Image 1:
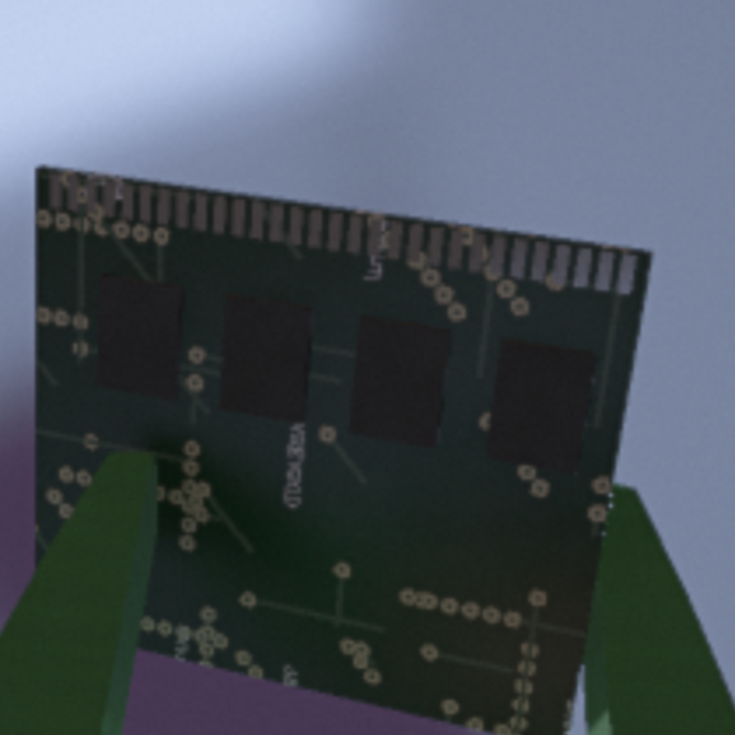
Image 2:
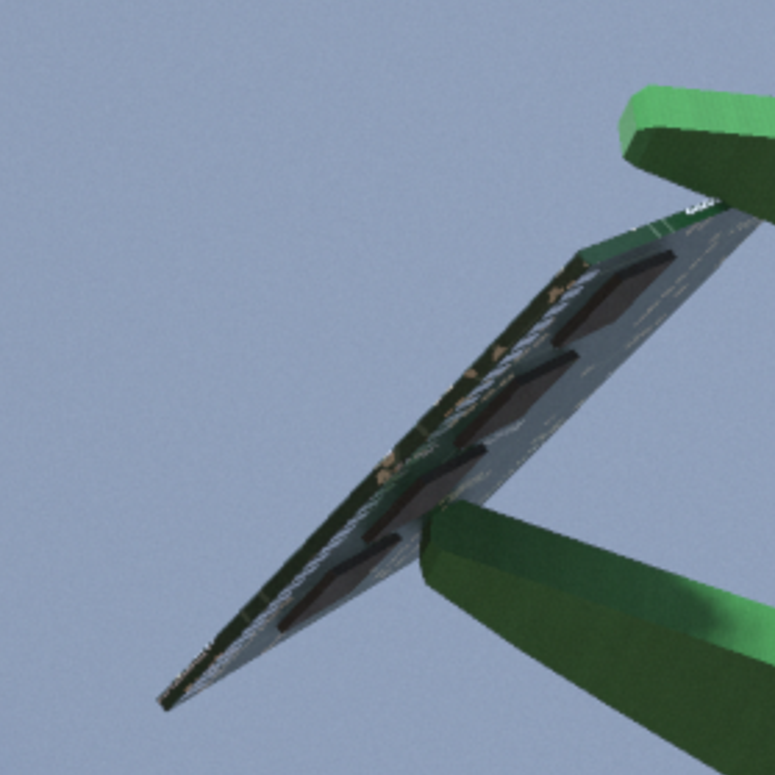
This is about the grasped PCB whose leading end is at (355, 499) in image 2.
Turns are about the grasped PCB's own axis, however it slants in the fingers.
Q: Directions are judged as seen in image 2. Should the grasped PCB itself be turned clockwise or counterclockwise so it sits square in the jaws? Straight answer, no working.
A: Counterclockwise
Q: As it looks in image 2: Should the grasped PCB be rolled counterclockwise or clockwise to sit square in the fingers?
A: Counterclockwise
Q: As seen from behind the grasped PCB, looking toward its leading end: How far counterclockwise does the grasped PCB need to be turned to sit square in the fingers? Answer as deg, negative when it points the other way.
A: -15.2
